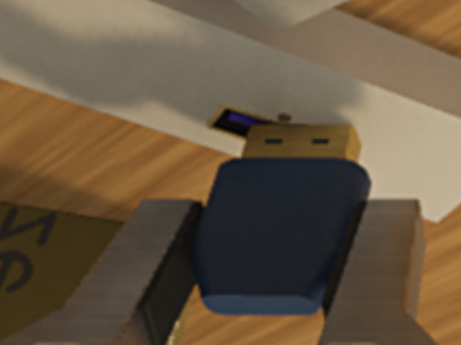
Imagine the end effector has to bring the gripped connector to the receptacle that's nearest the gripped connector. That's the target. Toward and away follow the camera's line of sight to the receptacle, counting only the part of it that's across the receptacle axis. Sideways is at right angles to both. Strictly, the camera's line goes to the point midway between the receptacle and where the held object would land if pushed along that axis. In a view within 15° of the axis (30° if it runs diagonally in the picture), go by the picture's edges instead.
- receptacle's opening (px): [268, 134]
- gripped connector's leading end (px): [307, 134]
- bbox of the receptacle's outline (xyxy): [210, 107, 326, 160]
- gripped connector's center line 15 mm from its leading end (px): [282, 224]
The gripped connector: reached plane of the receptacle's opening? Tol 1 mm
yes
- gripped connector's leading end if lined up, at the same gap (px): [268, 135]
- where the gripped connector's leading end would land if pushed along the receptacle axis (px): [307, 132]
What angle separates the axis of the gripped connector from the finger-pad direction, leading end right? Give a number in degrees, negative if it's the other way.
0
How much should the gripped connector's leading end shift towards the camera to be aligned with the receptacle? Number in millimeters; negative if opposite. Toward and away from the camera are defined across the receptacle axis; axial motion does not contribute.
-3
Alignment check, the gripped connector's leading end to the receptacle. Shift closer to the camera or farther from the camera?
farther
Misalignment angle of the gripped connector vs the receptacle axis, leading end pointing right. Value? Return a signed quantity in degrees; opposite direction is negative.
0
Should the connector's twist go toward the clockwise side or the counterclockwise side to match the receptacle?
clockwise
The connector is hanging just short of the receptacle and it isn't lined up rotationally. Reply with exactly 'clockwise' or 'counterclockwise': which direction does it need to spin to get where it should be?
clockwise
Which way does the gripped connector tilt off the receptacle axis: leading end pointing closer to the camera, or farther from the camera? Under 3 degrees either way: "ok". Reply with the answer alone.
ok
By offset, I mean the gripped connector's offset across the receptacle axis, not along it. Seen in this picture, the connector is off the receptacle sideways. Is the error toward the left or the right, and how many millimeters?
Toward the right, 6 mm
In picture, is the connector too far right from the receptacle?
Yes
